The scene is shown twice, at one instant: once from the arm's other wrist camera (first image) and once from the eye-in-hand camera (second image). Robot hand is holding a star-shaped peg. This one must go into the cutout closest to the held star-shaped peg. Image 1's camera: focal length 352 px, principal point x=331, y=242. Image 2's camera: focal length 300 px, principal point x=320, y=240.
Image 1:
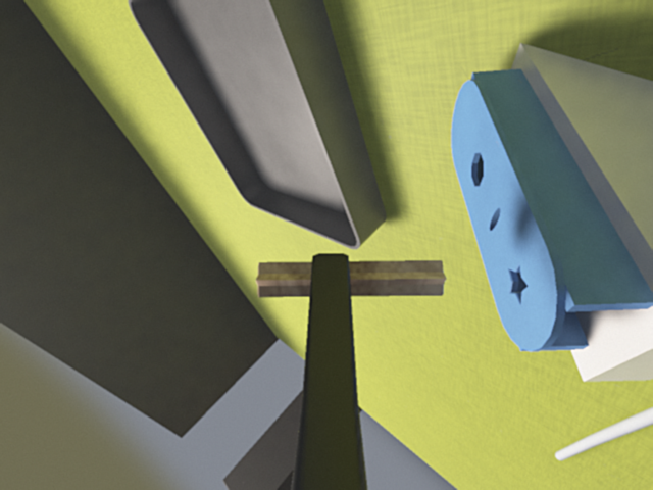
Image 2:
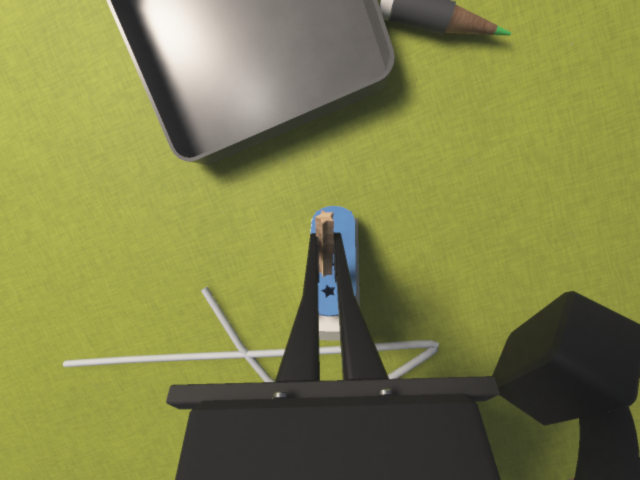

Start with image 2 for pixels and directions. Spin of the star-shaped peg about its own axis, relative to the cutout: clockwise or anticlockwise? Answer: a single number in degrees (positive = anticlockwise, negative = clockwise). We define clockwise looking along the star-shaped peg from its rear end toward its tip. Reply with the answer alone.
5
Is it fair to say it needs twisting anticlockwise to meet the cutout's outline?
No
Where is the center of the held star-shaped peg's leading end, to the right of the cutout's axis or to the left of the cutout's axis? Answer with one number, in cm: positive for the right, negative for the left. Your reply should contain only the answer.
-0.10
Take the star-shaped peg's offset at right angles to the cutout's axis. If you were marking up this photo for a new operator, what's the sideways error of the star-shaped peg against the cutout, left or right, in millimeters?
Left, 1.0 mm
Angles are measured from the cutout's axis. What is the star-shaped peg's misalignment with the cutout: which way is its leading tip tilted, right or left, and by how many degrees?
Left, 3 degrees
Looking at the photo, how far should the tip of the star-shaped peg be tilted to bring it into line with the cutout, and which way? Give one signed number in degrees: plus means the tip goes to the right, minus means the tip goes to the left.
3°
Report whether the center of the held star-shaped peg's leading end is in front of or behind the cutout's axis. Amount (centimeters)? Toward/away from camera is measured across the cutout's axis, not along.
Behind, 0.31 cm
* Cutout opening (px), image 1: x=516, y=282
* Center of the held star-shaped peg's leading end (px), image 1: x=441, y=277
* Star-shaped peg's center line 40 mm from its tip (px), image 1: x=283, y=279
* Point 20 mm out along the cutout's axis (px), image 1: x=432, y=286
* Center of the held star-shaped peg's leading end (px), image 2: x=325, y=271
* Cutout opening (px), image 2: x=329, y=290
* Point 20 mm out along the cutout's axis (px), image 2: x=327, y=273
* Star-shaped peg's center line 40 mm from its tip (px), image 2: x=325, y=225
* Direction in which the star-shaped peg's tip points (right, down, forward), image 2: [0.02, 0.62, 0.79]
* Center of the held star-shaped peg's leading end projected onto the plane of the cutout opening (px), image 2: x=327, y=286
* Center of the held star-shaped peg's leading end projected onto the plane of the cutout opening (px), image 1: x=511, y=275
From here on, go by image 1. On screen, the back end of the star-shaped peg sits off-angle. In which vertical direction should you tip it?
Down
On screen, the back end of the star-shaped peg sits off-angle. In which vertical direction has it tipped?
Up
